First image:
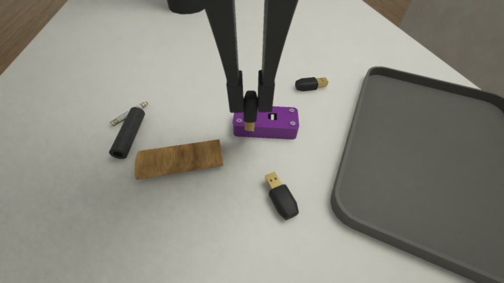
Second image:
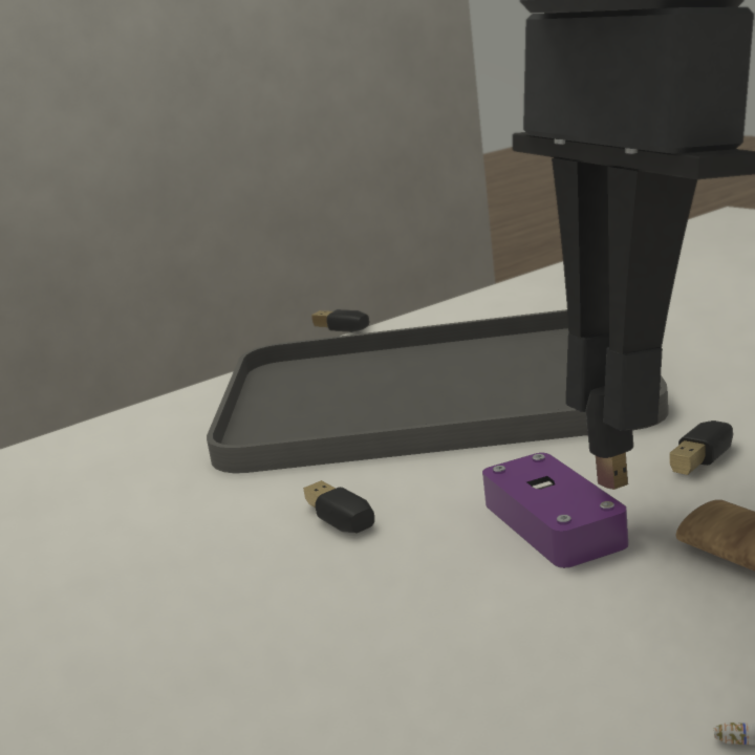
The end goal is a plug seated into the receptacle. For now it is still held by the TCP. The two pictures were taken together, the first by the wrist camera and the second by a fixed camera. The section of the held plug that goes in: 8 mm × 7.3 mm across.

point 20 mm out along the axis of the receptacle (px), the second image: (537, 428)
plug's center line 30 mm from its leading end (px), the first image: (251, 98)
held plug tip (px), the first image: (249, 127)
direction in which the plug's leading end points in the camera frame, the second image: [0.14, 0.94, 0.30]
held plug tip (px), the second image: (614, 484)
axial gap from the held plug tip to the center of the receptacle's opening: 2.2 mm
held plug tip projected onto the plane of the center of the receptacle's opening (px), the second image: (614, 490)
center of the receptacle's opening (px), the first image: (272, 116)
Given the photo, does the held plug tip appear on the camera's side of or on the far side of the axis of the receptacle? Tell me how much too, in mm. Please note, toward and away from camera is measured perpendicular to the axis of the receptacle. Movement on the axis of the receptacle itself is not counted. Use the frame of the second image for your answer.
camera's side, 8.2 mm
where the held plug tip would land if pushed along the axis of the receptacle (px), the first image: (249, 129)
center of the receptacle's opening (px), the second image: (542, 482)
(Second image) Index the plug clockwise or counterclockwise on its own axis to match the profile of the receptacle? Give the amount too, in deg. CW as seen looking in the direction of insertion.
clockwise, 5 deg
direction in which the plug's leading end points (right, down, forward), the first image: [-0.06, 0.62, 0.78]
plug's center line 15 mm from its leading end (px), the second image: (610, 441)
